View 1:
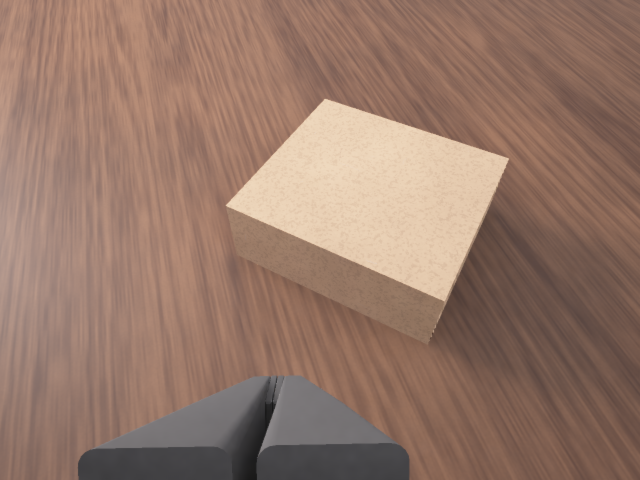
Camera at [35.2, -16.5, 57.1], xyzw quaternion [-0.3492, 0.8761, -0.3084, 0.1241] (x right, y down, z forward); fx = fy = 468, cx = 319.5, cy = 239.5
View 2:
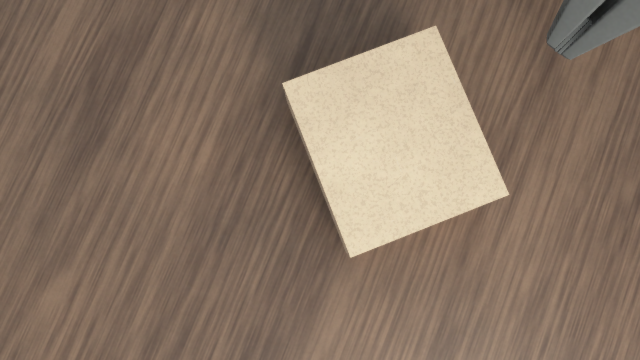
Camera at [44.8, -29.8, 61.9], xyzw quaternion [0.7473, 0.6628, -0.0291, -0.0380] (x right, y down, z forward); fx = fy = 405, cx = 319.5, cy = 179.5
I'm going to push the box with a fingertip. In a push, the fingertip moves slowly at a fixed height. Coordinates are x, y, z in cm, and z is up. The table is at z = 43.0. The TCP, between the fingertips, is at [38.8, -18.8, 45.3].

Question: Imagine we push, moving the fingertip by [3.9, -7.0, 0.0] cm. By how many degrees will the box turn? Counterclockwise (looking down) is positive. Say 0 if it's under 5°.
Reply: -11
